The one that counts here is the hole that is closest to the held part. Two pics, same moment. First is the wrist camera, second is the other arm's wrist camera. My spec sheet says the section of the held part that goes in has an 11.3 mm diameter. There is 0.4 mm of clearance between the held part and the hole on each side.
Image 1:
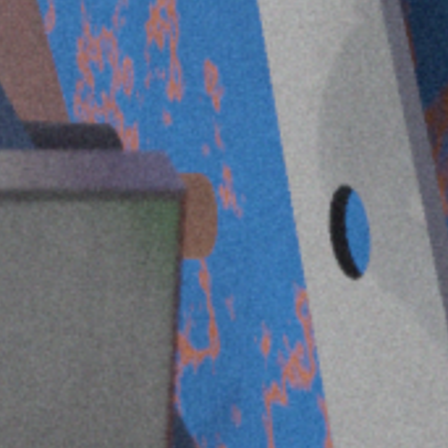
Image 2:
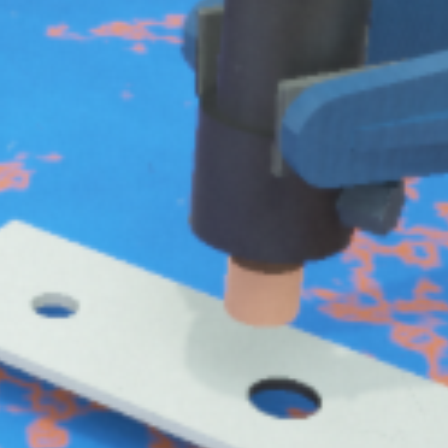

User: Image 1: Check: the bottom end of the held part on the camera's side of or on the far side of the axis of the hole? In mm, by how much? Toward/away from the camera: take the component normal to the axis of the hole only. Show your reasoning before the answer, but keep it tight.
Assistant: Image 1: tip at (203, 215), hole at (348, 232)
Image 2: tip at (260, 310), hole at (284, 398)
Let g be the gap along the axis, d the offset away from image 1's camera, and s the offset downward in image 1
s ≈ -2.8 mm
In image 1 it looks 18.1 mm out along the axis: 0.91 g + 0.41 d = 18.1
In image 2 it looks 12.4 mm out along the axis: 0.84 g - 0.45 d - 0.29 s = 12.4
Solving: g = 17.1 mm, d = 6.2 mm
Answer: far side, 6.2 mm

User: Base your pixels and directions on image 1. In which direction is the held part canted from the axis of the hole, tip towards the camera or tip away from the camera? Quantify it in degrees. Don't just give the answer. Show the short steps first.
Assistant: Tip at (203, 215)
10 mm back along its center line: (130, 214)
If it were straight, that would be at (130, 218)
The difference has a component of 0.4 px towards the camera
At about 2.03 px/mm, that's 0.4 / 2.03 = 0.2 mm
Its rear end leans asin(0.2 / 10) = 1° that way, so its tip points away from the camera
Answer: away, 1°
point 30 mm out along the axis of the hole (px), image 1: (122, 241)
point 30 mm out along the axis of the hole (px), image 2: (314, 226)
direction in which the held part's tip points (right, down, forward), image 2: [-0.06, 0.78, 0.62]
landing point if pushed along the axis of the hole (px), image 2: (246, 405)
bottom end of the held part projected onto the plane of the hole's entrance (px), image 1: (326, 211)

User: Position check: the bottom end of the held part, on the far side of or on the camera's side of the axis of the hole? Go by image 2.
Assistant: camera's side

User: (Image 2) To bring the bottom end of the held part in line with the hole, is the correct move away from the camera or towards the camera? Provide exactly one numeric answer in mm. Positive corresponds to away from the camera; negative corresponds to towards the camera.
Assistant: 3.7
